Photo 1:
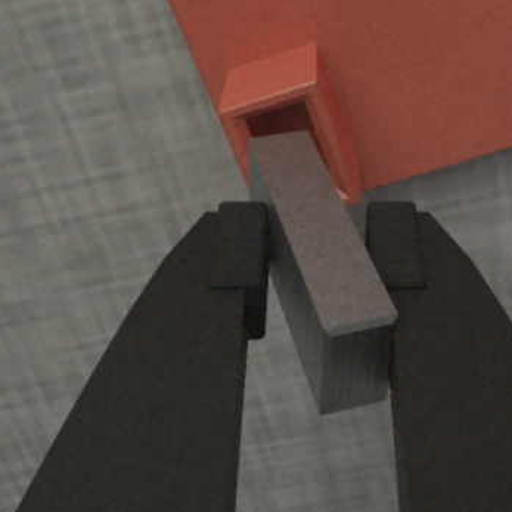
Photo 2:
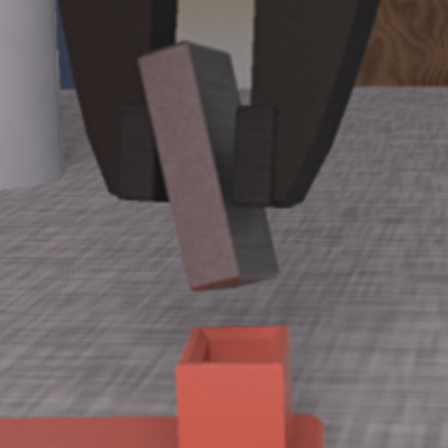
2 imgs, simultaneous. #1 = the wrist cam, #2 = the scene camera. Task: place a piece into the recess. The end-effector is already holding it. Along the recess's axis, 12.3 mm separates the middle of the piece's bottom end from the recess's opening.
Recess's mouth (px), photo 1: (291, 158)
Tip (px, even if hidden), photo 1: (276, 173)
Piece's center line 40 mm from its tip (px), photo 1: (350, 350)
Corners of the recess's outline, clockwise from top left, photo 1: (243, 123), (304, 104), (337, 192), (279, 209)
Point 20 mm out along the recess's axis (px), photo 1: (288, 212)
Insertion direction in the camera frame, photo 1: [0.00, -0.44, 0.90]
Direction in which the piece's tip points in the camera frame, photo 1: [-0.29, -0.59, 0.76]
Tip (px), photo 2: (236, 284)
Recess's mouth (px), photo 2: (235, 343)
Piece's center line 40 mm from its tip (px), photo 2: (188, 71)
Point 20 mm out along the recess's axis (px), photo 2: (231, 238)
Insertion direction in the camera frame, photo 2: [0.02, 0.98, 0.22]
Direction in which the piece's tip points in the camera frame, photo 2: [0.22, 0.97, -0.07]
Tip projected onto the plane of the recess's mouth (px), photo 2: (238, 349)
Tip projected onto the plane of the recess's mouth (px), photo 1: (279, 142)
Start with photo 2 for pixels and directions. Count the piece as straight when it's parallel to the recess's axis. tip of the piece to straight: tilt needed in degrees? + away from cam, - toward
+17°
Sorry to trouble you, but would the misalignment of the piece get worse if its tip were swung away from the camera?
No
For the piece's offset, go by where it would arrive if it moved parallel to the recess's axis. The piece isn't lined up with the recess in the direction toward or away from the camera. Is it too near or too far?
Too near
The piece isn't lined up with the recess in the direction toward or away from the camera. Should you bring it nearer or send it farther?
Farther
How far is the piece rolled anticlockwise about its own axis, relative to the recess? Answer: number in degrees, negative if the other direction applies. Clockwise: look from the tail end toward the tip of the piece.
-19
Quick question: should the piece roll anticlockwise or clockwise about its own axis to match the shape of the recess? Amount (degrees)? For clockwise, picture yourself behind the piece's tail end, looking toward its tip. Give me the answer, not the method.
Anticlockwise, 19°
